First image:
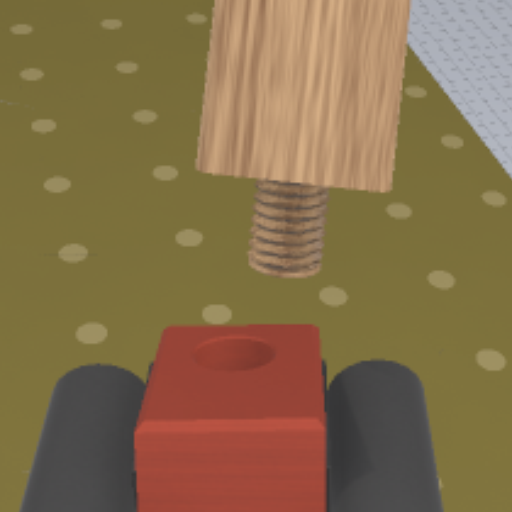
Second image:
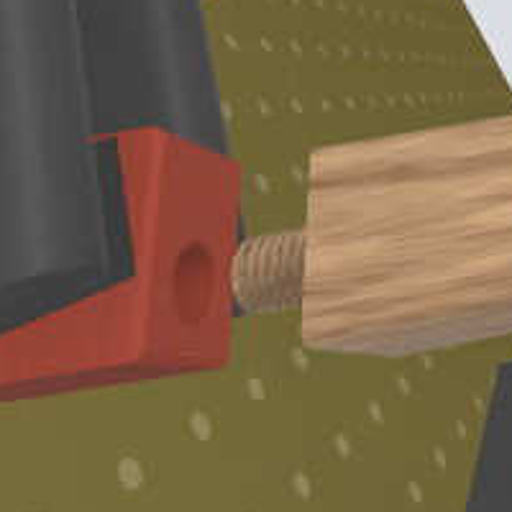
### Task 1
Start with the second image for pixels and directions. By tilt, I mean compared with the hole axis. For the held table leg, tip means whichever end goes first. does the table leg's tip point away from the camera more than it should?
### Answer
yes
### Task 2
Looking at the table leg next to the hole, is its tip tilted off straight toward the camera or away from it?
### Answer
Its tip is tilted off away from the camera.
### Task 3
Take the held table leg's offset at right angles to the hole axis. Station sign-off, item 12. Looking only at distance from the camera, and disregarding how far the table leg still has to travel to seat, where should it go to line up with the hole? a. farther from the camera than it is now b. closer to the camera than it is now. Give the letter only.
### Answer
a
